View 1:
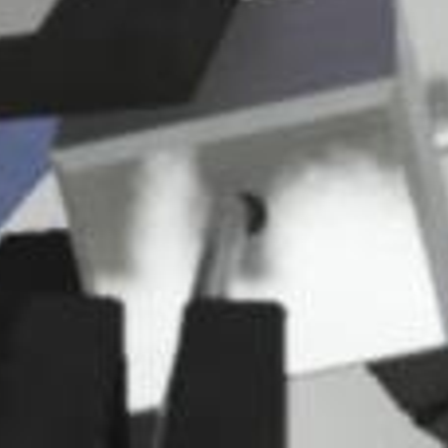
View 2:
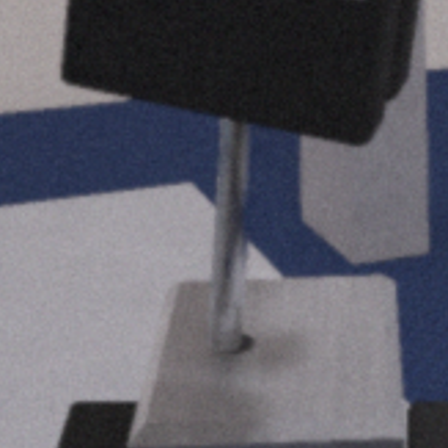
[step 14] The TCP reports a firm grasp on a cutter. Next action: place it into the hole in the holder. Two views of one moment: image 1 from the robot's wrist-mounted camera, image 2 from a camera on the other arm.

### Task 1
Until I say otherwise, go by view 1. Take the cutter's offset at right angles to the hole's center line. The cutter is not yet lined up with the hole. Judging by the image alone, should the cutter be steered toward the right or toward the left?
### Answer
Toward the right

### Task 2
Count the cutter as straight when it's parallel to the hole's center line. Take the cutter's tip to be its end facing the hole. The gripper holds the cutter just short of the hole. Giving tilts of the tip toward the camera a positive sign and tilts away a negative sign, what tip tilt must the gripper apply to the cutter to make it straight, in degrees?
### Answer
-8°

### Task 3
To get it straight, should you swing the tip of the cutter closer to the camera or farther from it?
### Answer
farther

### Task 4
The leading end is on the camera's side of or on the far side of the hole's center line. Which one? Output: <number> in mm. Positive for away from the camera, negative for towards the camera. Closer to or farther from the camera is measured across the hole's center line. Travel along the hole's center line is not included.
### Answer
-1

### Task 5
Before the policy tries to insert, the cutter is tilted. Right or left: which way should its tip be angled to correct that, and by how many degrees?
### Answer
Left, 4 degrees
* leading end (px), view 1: [229, 209]
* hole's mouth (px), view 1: [245, 215]
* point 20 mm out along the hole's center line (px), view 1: [230, 363]
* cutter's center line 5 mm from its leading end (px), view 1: [220, 250]
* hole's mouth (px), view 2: [235, 343]
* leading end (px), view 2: [223, 344]
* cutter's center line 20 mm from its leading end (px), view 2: [238, 147]
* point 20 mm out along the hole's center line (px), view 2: [229, 136]
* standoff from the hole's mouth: 0 mm
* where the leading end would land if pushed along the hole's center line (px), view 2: [223, 349]
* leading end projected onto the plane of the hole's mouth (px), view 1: [229, 206]

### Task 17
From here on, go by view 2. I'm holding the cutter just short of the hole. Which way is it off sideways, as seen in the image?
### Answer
Left.

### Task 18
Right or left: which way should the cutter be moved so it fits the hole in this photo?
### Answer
right
